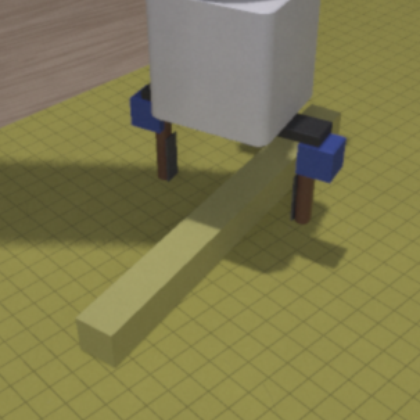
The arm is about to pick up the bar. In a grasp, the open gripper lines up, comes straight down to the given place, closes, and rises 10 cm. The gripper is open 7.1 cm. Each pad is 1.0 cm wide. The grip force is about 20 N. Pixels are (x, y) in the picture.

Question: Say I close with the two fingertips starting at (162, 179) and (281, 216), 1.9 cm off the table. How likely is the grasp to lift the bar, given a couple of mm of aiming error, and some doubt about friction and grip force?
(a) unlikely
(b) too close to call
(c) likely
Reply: b
